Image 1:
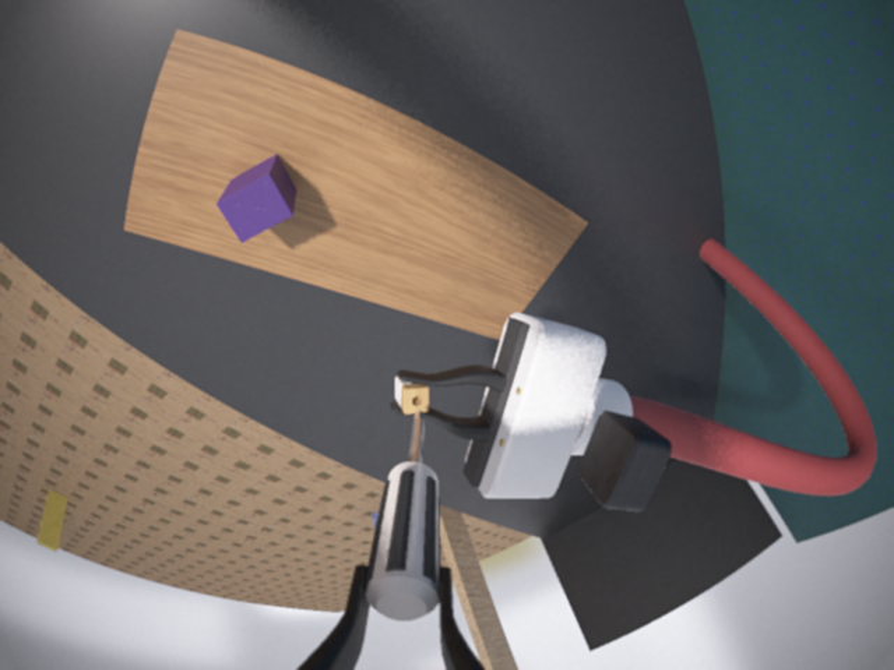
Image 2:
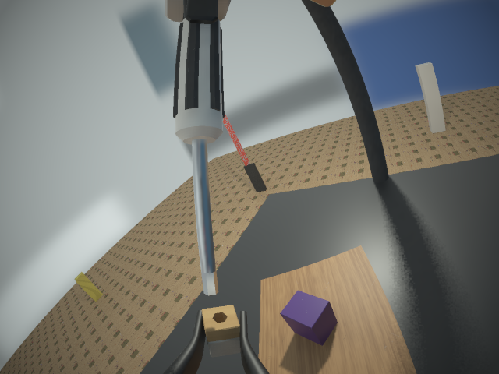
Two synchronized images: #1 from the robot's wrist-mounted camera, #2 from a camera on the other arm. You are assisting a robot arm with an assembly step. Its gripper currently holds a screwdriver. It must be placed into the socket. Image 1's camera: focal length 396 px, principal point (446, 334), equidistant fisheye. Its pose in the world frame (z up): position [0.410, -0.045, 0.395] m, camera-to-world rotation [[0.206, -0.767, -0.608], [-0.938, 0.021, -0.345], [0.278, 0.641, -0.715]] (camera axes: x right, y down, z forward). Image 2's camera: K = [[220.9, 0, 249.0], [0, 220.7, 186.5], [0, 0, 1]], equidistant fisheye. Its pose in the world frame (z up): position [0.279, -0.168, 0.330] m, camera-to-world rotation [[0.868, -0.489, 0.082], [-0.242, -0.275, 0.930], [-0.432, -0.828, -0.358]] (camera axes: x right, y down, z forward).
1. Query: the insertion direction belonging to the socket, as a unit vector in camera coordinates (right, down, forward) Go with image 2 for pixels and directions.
[-0.01, 0.96, 0.28]

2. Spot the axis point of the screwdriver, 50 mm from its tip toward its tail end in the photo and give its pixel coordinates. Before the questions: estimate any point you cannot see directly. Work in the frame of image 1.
(414, 464)

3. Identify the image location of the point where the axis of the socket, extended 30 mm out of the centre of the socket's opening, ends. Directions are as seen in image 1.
(433, 424)

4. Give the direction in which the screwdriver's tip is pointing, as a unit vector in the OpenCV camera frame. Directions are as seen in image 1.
[-0.02, -0.22, 0.98]

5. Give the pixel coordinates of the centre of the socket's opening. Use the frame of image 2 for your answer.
(219, 317)

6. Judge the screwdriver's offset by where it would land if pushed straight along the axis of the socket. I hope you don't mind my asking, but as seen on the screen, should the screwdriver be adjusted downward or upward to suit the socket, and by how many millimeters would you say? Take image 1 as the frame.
Upward, 2 mm

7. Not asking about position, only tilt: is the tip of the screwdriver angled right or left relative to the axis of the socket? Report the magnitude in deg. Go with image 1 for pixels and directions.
Right, 18.7°

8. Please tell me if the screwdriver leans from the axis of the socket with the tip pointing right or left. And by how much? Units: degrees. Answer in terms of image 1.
Right, 18.7°

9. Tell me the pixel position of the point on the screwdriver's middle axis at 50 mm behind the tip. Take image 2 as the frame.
(200, 168)

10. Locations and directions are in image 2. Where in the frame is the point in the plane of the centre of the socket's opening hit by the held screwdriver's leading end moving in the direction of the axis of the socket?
(214, 314)

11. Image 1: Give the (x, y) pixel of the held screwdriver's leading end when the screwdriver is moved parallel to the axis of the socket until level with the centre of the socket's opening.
(413, 405)

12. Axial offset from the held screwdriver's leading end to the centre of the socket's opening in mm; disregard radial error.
14 mm

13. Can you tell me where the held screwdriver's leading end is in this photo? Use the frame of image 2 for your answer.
(211, 293)

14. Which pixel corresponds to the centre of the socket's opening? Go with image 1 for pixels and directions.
(416, 401)

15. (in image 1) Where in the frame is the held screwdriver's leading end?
(419, 415)

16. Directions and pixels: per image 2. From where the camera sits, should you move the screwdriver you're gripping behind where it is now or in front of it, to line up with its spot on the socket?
In front

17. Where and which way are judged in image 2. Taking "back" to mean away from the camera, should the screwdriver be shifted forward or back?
forward
